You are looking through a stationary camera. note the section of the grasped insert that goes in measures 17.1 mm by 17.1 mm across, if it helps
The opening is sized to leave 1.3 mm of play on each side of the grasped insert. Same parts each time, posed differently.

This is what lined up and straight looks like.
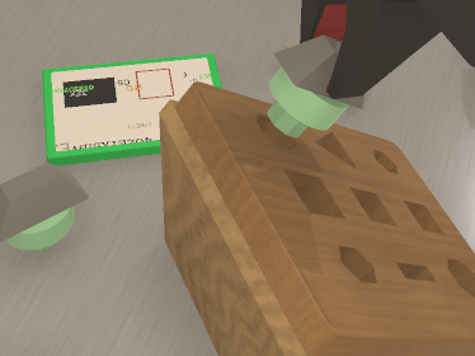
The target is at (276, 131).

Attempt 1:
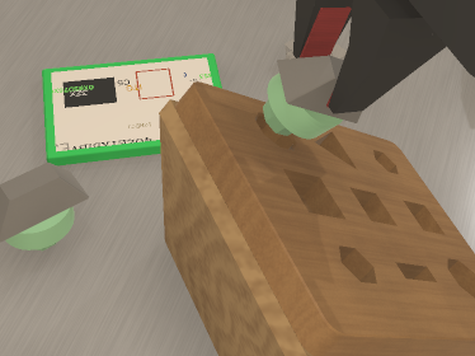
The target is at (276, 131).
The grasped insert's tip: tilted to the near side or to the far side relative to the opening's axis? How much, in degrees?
14° to the far side

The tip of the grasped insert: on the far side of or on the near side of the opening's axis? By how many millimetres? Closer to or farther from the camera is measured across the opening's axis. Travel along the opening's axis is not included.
4.8 mm to the far side
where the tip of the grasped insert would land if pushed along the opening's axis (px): (272, 122)
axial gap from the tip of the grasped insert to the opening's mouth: 3.1 mm

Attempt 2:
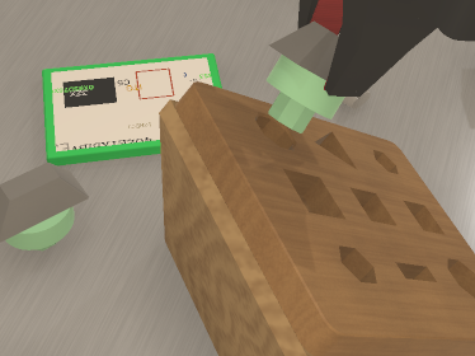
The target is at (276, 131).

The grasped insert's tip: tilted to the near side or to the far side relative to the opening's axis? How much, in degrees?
16° to the near side

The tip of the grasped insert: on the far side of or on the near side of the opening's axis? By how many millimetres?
2.9 mm to the near side
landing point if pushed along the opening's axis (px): (275, 133)
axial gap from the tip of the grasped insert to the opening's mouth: 6.8 mm

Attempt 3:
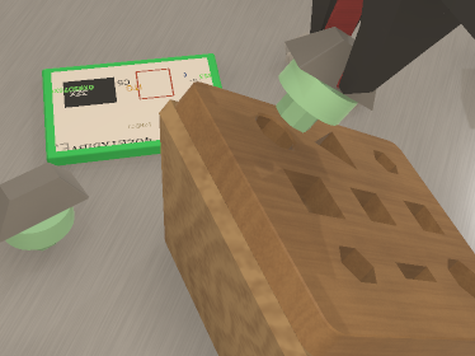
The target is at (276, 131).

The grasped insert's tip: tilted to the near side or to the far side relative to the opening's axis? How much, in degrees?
3° to the near side

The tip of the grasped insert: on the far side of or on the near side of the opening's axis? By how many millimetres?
1.9 mm to the far side
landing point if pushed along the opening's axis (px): (279, 132)
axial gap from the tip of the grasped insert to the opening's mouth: 8.6 mm

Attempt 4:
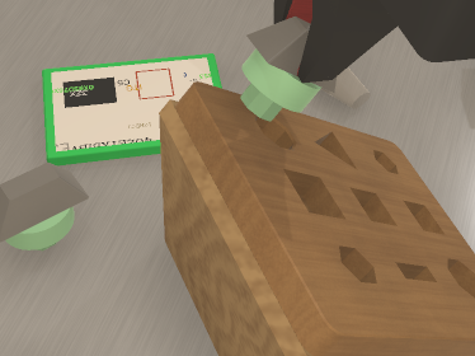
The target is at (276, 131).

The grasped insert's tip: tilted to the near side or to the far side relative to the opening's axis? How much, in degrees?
5° to the near side

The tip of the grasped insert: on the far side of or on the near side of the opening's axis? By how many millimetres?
3.0 mm to the far side
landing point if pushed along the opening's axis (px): (254, 109)
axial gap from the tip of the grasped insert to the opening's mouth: 0.9 mm

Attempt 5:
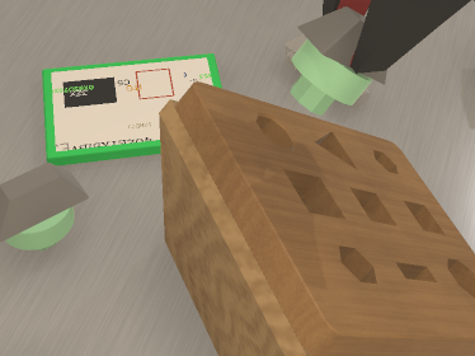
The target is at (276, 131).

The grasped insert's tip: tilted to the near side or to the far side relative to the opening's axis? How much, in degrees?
6° to the near side

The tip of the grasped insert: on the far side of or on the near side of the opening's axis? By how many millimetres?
1.6 mm to the near side
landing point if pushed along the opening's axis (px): (277, 134)
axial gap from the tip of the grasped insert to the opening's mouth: 19.9 mm

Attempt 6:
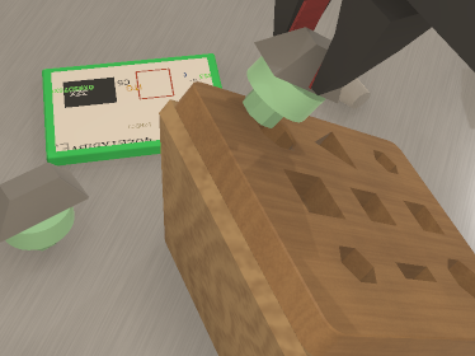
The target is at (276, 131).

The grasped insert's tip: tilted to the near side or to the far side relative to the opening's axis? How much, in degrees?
2° to the near side
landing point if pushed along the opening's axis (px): (255, 115)
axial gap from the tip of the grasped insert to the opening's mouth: 1.7 mm

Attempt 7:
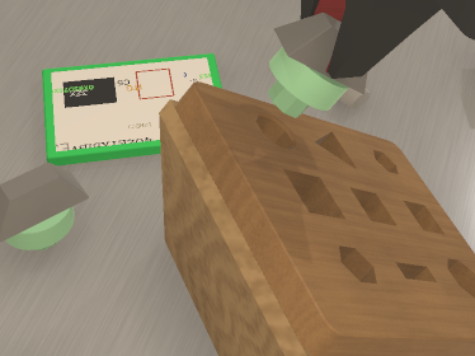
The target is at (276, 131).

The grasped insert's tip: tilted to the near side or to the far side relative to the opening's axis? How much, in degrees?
0°

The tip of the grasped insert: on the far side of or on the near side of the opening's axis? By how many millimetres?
4.4 mm to the far side
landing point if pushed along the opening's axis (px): (269, 120)
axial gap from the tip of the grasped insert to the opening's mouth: 10.3 mm
